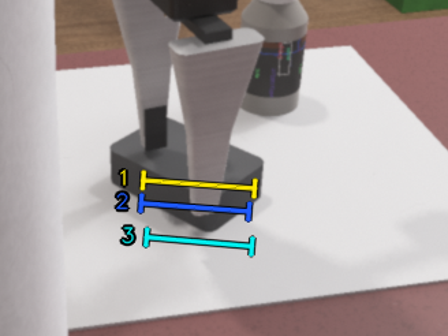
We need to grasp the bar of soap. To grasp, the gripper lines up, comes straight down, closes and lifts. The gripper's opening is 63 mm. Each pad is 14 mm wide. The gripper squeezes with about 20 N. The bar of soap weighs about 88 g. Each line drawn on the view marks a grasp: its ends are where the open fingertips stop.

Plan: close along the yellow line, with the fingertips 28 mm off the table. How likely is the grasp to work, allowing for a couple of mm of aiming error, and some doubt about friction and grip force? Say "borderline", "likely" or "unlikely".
unlikely
